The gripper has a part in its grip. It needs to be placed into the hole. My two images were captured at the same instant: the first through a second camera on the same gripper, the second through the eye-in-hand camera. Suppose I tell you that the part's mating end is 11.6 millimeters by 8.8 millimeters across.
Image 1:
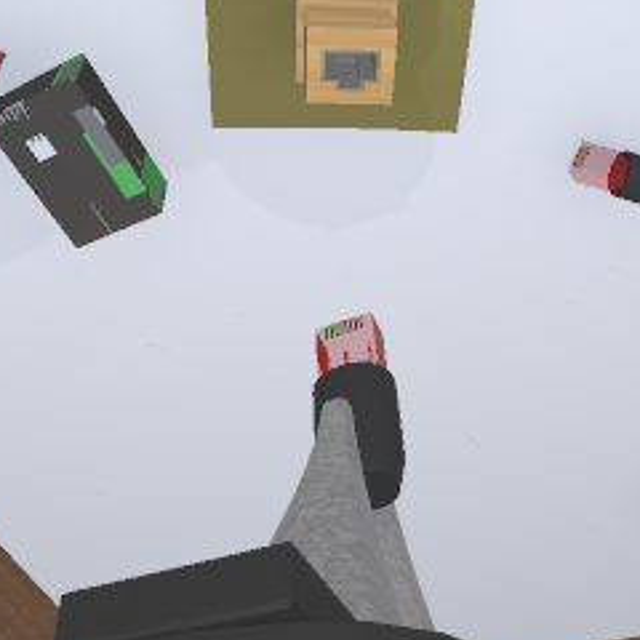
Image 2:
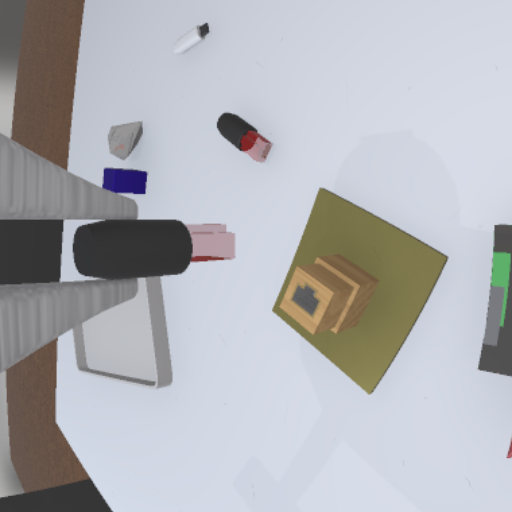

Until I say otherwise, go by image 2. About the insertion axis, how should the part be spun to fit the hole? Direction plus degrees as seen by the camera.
CW 25°
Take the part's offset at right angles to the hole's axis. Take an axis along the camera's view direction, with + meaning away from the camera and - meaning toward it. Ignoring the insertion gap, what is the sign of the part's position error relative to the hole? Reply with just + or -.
-
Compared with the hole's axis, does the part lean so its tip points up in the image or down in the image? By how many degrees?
0°
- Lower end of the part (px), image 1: (349, 331)
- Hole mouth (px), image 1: (350, 66)
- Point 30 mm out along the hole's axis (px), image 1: (362, 125)
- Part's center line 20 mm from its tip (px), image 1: (355, 407)
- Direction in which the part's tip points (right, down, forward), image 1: [0.02, -0.79, 0.62]
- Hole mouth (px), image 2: (305, 300)
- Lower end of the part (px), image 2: (220, 244)
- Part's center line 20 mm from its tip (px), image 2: (157, 247)
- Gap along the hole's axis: 60.2 mm
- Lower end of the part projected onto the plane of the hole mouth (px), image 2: (339, 237)
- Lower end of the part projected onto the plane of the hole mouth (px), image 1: (332, 170)
